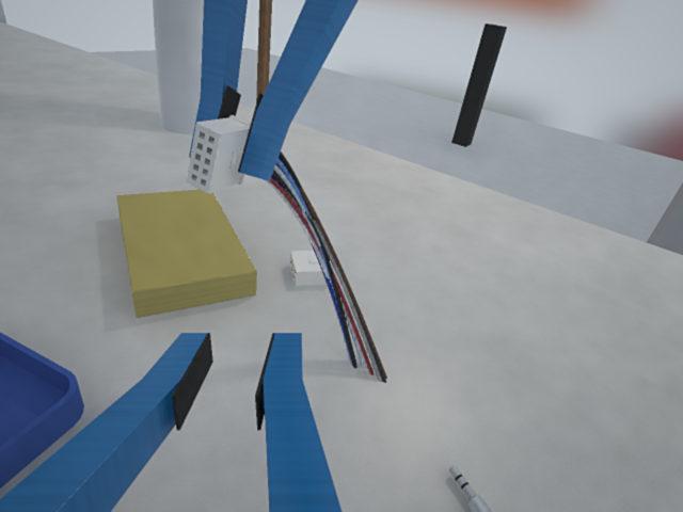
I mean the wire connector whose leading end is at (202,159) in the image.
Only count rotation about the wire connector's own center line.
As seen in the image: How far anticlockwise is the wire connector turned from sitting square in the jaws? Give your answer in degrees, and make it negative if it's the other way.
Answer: -9.4
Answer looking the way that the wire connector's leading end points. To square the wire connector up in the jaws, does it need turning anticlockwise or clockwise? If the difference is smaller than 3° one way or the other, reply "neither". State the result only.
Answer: clockwise
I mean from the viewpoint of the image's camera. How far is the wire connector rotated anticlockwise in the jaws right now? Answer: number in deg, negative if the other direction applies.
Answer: -9.4
